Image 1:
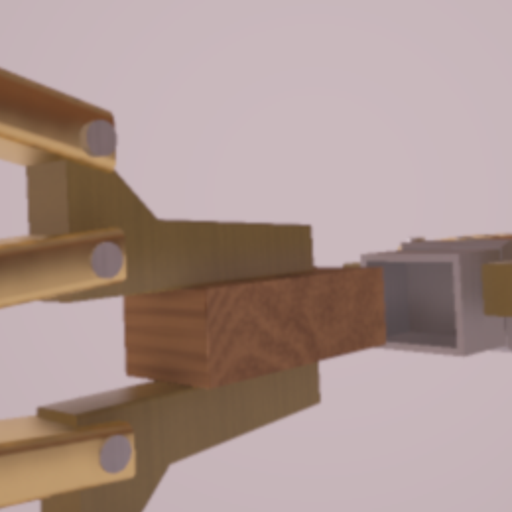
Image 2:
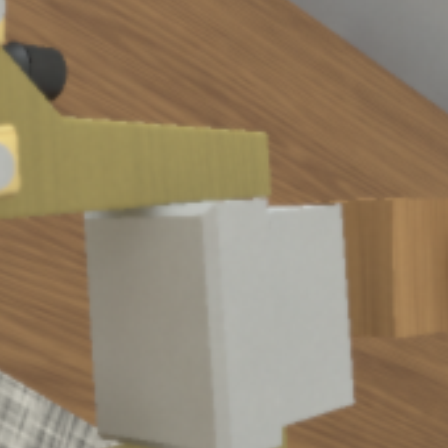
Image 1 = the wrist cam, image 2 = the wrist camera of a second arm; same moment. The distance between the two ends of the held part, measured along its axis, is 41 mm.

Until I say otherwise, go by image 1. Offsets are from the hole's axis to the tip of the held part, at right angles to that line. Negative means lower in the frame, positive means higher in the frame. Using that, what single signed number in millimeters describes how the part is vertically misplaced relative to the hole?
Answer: +1.9 mm
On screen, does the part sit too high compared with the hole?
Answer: Yes
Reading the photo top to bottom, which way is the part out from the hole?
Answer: Toward the top
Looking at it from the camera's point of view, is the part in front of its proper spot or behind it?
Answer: behind
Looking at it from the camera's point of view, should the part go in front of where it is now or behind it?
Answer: front
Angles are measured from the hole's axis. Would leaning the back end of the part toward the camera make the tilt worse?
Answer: Yes
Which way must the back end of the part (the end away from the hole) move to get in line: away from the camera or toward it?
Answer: Away from the camera
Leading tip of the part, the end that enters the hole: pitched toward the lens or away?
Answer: Away
